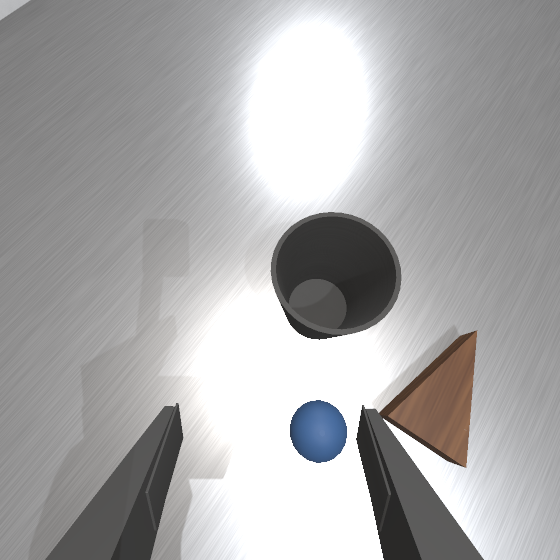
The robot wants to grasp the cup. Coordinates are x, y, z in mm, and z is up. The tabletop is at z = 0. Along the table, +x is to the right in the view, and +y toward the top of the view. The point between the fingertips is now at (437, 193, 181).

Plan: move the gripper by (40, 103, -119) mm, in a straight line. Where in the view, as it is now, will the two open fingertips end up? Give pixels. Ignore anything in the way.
(283, 269) and (363, 271)

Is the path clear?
No.

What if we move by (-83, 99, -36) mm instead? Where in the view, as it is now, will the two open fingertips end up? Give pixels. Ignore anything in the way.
(60, 220) and (177, 222)

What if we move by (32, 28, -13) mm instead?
(272, 346) and (421, 349)

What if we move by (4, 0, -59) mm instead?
(217, 413) and (338, 414)

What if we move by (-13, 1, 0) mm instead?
(144, 417) and (322, 419)
